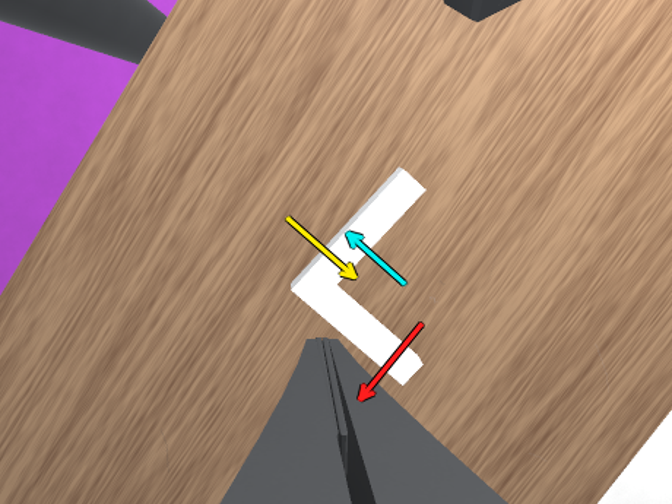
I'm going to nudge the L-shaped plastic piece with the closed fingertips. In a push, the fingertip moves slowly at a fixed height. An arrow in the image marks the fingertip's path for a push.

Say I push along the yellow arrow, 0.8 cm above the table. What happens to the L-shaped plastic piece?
It slides along with almost no turn.
